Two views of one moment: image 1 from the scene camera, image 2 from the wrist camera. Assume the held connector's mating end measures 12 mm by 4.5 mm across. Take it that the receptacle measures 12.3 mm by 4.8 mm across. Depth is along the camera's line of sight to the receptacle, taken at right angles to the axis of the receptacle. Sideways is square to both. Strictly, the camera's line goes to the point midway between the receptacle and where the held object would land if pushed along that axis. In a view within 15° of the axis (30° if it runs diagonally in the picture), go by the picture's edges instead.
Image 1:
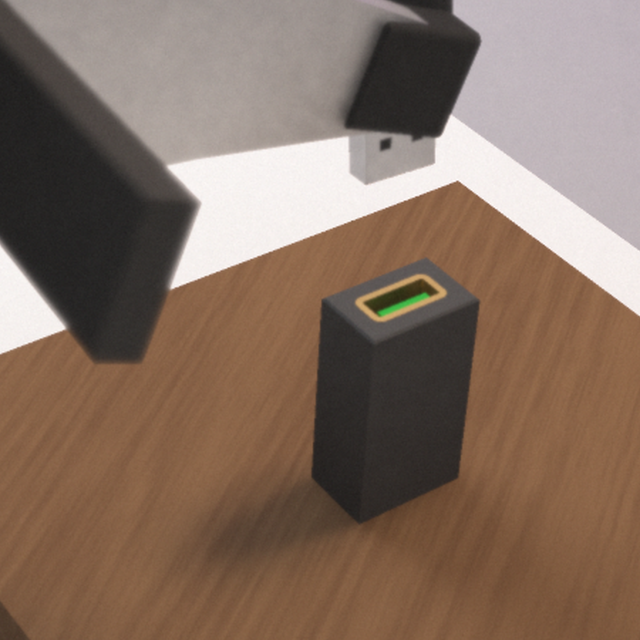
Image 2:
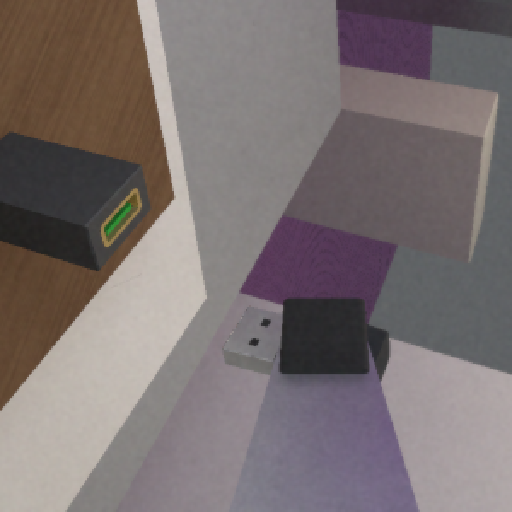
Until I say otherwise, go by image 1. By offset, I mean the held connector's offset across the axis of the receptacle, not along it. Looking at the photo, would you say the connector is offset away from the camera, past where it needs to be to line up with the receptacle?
No
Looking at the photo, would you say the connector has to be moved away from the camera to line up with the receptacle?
Yes
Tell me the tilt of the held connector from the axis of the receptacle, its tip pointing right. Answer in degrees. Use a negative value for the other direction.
3.5
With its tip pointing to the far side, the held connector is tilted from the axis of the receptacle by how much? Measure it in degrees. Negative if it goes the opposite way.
-4.8
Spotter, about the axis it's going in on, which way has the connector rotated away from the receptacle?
Clockwise
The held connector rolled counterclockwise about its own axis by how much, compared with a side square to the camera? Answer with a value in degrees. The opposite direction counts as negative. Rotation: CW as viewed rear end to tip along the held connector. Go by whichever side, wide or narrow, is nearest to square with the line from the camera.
33.8
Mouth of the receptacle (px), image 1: (401, 297)
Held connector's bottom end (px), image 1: (392, 169)
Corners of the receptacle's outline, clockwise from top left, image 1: (361, 302), (422, 278), (440, 293), (379, 318)
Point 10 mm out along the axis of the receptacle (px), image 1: (405, 246)
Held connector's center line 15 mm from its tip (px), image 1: (393, 73)
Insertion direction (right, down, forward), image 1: [-0.02, 0.79, 0.62]
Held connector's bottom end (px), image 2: (236, 334)
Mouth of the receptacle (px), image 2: (121, 217)
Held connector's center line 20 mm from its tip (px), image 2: (327, 356)
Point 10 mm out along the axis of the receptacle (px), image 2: (159, 227)
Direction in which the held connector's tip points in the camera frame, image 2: [-0.93, -0.10, 0.36]
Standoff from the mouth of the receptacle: 3.46 cm
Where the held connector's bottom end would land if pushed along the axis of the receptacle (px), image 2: (96, 288)
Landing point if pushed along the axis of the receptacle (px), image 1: (376, 358)
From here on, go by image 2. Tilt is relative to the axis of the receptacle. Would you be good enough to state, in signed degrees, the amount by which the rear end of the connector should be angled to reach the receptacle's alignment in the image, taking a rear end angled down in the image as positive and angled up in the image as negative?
+3.8°
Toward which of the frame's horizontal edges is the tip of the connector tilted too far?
Toward the bottom edge
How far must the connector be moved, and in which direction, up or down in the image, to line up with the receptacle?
16.3 mm up
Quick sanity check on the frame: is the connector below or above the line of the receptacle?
Below
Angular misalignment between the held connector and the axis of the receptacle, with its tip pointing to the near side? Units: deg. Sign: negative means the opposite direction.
-4.5
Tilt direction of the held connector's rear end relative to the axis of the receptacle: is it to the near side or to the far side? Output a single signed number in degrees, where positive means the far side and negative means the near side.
-4.5
